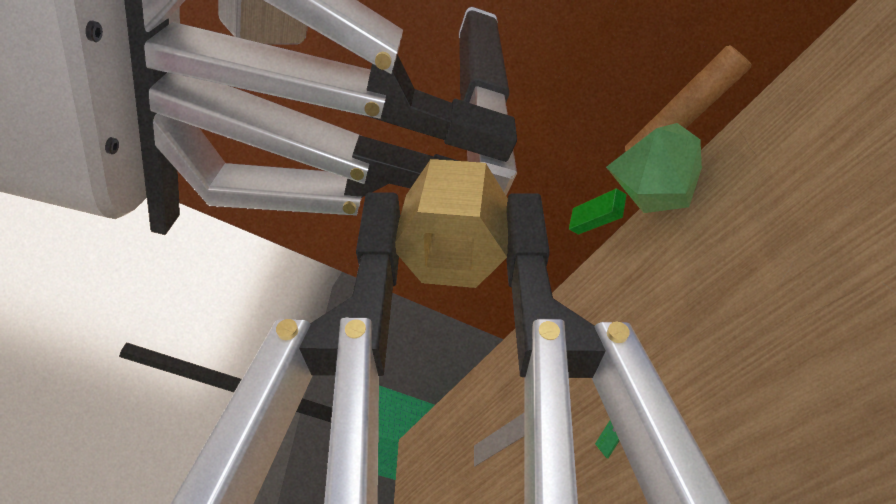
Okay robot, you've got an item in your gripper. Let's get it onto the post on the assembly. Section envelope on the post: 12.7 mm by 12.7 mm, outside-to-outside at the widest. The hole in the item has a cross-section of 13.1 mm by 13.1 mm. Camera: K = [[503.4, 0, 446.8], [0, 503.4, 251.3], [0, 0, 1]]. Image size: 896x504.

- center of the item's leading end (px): (457, 197)
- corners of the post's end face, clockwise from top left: (482, 168), (513, 176), (501, 202), (471, 194)
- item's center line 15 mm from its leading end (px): (452, 232)
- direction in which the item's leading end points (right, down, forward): [0.12, -0.71, 0.70]
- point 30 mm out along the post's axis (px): (498, 247)
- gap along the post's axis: 13 mm
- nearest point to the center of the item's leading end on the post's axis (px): (494, 210)
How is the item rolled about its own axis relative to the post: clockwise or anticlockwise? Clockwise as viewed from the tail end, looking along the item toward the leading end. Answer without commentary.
anticlockwise
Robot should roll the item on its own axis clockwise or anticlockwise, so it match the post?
clockwise
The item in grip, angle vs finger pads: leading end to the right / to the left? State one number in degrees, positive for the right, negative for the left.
6
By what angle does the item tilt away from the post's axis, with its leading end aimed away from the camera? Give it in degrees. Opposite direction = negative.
-2
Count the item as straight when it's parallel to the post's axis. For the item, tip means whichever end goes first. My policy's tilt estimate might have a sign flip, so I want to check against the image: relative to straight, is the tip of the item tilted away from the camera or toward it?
The tip is tilted toward the camera.
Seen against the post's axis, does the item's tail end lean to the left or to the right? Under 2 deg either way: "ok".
left
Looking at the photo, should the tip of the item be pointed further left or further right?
It should be pointed further left.
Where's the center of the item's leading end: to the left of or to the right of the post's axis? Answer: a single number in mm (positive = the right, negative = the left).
-11
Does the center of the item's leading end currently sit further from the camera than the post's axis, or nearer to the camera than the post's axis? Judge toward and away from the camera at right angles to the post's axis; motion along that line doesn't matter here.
nearer
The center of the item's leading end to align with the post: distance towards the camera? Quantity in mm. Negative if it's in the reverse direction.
-5
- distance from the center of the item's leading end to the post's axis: 12 mm
